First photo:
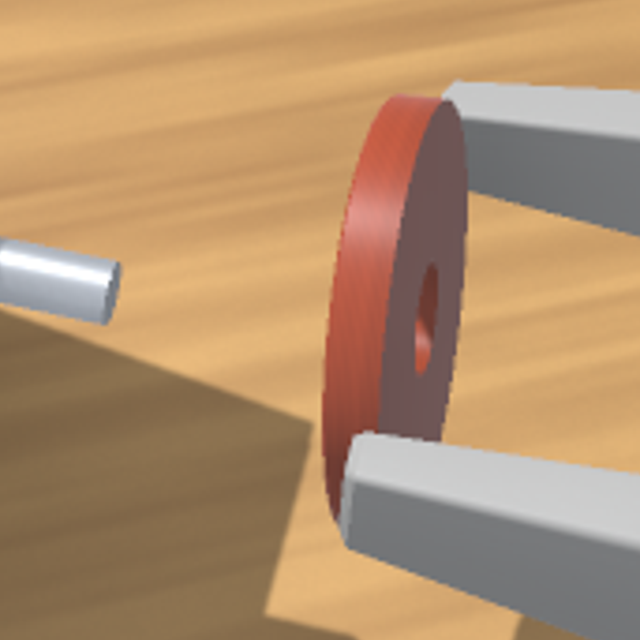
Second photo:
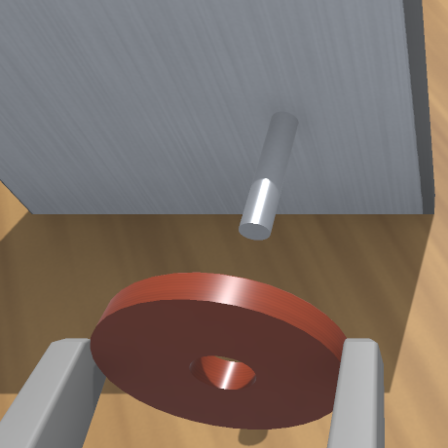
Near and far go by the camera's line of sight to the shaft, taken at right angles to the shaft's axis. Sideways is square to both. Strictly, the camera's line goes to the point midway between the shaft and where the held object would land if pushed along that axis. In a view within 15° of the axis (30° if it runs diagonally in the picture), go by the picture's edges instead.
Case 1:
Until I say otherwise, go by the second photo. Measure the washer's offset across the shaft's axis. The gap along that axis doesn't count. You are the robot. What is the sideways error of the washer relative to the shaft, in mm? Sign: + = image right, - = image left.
+2 mm
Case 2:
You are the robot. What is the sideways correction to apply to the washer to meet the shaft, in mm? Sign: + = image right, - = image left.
-2 mm
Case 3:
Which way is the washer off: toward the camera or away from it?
Toward the camera, 3 mm.
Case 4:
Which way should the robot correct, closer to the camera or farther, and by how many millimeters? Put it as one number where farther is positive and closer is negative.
+3 mm
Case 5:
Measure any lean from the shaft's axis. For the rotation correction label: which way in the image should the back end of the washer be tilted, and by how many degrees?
Right, 4.4°
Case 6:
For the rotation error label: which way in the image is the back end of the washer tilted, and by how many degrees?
Left, 4.4°
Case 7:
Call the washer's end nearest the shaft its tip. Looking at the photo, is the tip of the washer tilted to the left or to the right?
To the right.
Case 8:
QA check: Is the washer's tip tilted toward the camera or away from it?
The tip is tilted 6.8° away from the camera.
